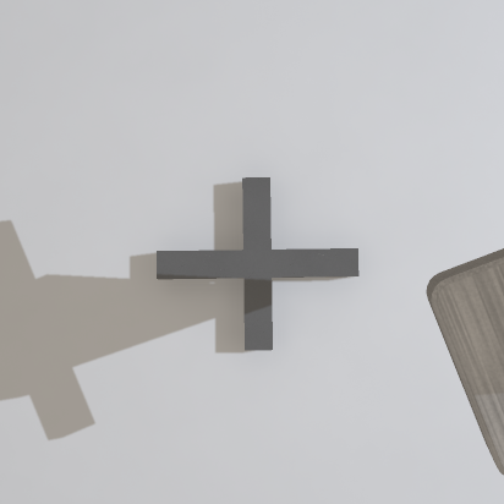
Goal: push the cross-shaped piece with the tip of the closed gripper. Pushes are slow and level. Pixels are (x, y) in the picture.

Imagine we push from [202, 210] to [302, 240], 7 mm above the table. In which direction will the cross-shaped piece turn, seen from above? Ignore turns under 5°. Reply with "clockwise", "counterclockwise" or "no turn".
clockwise

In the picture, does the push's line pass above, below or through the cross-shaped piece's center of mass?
Above it

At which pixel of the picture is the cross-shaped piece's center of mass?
[257, 264]

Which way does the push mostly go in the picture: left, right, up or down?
right
